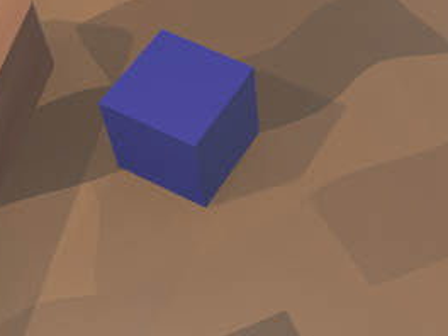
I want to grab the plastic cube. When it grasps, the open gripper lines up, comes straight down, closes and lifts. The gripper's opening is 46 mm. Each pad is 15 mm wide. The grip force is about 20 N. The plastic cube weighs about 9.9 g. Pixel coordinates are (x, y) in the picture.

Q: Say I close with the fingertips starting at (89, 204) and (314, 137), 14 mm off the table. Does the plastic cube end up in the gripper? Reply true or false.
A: false
